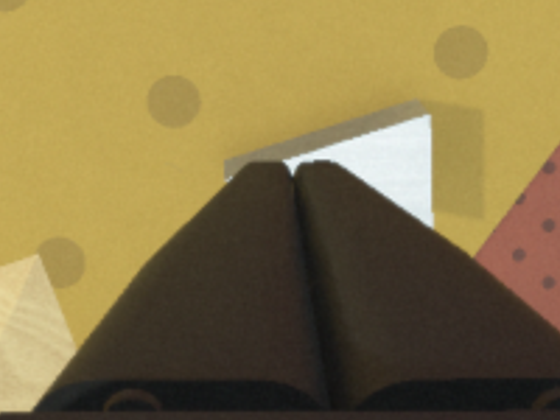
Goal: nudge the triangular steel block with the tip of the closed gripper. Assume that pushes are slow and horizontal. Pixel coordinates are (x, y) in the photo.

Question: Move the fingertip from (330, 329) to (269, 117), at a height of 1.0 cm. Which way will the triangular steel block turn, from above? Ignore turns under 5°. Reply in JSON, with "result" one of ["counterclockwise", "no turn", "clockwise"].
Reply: {"result": "clockwise"}
